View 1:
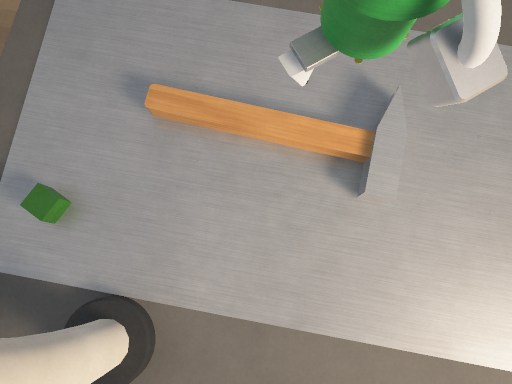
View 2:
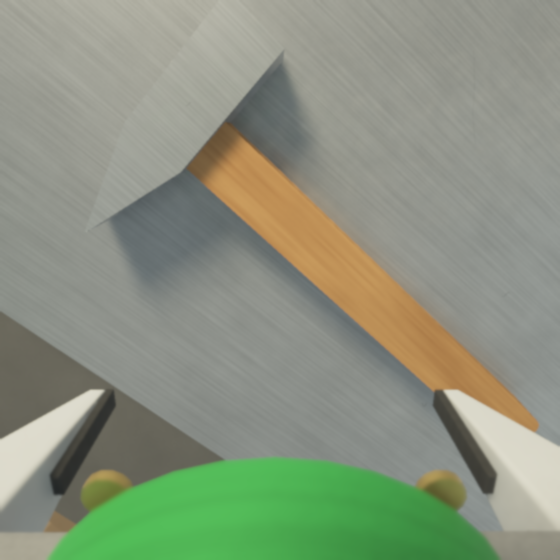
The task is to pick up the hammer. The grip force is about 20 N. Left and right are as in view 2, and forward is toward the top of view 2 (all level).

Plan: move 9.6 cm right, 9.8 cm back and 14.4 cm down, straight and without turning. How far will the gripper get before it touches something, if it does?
About 18.0 cm
